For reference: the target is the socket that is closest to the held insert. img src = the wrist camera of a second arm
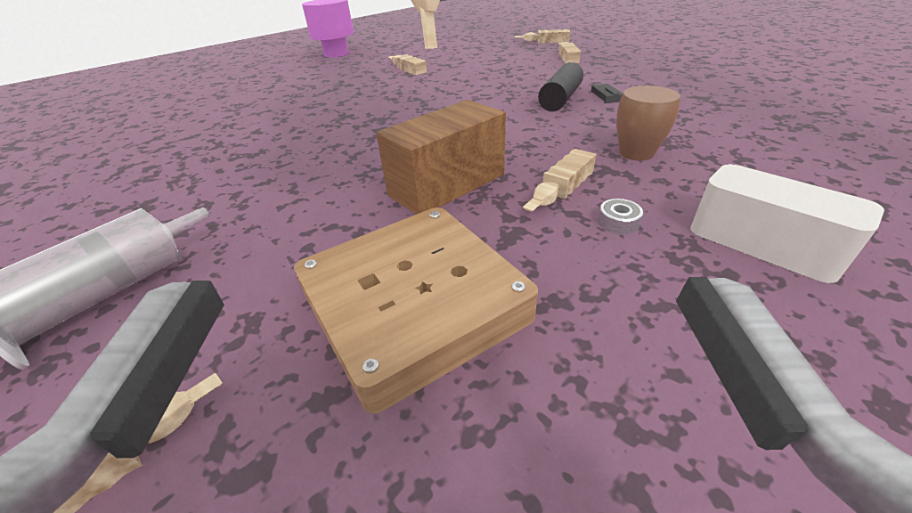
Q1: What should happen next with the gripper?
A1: Tilt the held insert's rear end 2 degrees right and 15 degrees to the near side, pivoting on its leading end. Twist it 28 degrees clockwise, as seen from its rear end. Move the held insert 4 mm left and 2 mm to the near side. Then slide it straight in.
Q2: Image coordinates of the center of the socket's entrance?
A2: (437, 250)
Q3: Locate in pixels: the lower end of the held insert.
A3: (431, 48)
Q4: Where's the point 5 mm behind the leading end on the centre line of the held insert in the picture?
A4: (429, 26)
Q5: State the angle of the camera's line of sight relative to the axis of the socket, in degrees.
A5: 51 degrees
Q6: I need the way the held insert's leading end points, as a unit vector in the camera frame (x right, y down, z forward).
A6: [0.11, 0.90, 0.42]
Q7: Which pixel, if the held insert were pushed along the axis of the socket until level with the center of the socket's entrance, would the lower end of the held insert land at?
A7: (448, 246)
